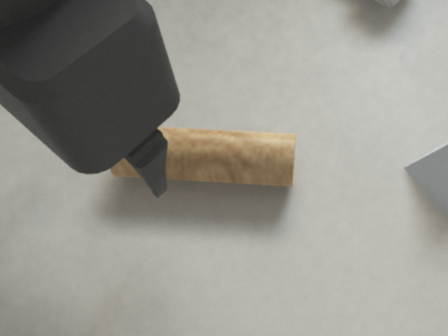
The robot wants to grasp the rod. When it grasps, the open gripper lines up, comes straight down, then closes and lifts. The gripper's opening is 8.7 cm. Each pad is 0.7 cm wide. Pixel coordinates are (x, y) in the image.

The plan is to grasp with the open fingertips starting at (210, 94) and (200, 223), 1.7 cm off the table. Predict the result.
It's held firmly, and lifts cleanly.
